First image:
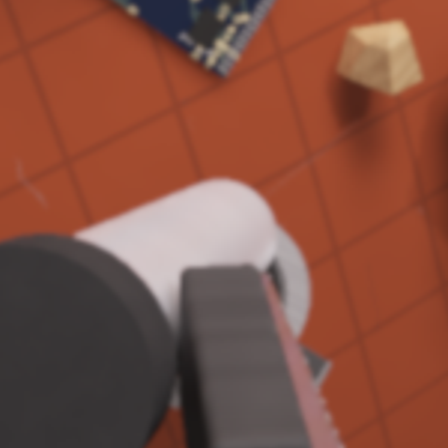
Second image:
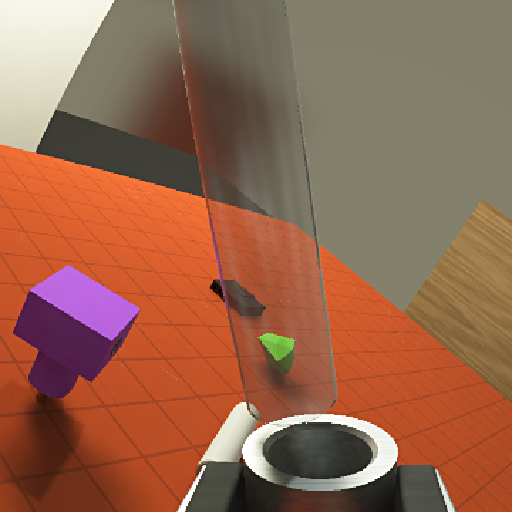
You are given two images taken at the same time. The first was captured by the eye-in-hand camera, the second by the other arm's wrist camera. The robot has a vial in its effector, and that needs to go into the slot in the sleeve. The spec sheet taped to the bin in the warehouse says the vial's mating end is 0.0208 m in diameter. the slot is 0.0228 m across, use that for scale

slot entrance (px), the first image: (221, 294)
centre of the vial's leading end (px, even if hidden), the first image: (220, 236)
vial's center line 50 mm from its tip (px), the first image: (172, 271)
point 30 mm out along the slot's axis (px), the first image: (228, 312)
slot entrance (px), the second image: (320, 448)
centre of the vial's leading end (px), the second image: (292, 402)
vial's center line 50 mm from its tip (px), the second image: (256, 184)
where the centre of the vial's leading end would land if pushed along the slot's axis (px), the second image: (293, 427)
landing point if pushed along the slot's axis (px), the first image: (219, 234)
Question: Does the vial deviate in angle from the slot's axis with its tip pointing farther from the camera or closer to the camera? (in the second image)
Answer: farther
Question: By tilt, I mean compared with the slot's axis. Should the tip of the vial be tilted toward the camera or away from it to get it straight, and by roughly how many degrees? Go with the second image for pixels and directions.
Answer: Toward the camera, 7.7°
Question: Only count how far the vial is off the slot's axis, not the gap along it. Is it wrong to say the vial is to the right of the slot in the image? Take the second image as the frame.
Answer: Yes
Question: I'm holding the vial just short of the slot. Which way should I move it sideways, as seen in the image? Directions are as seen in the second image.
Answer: Right.
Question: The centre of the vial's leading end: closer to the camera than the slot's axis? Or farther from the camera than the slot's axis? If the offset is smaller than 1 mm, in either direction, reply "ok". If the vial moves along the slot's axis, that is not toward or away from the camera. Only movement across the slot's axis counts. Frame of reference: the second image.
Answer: farther
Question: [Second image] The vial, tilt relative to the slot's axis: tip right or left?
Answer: right
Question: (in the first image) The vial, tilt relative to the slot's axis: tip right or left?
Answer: right
